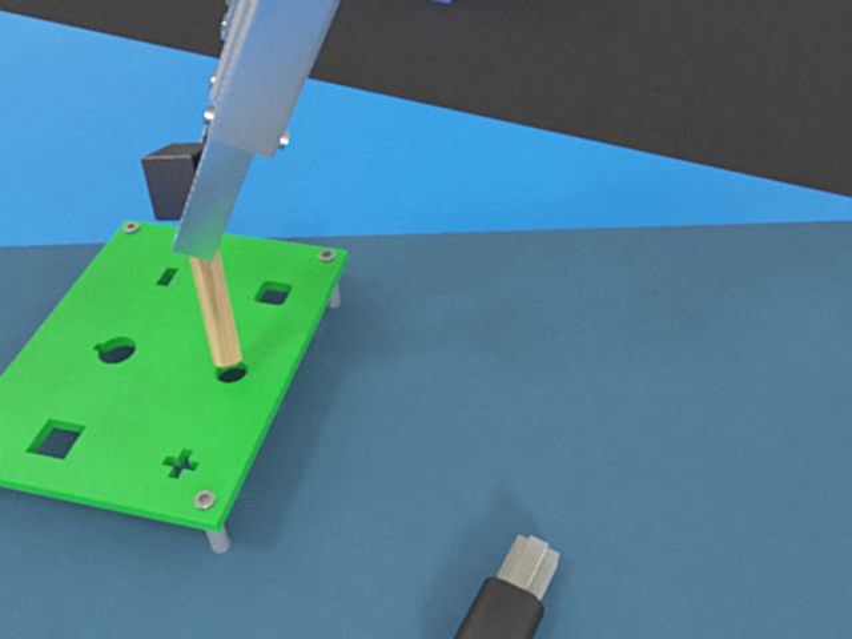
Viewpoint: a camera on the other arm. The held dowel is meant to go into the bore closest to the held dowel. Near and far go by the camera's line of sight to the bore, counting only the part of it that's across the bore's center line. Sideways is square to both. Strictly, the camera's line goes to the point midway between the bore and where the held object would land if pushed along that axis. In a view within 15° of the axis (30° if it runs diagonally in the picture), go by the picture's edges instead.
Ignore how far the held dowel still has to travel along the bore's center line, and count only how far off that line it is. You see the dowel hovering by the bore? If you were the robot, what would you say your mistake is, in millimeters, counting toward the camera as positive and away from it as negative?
+1 mm

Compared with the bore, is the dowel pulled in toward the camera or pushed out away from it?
Pulled in

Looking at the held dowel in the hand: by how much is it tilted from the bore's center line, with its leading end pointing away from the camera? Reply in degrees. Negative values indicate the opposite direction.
-20.3

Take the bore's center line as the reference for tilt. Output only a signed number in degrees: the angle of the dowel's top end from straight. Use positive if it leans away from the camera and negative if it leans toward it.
20.3
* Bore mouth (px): [231, 370]
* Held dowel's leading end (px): [227, 359]
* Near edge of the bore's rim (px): [234, 381]
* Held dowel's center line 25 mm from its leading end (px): [210, 281]
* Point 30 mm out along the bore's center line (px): [210, 297]
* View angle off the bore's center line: 44.0°
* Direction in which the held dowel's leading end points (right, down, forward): [0.10, 0.90, 0.41]
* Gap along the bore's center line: 6 mm
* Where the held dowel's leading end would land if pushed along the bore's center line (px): [231, 372]
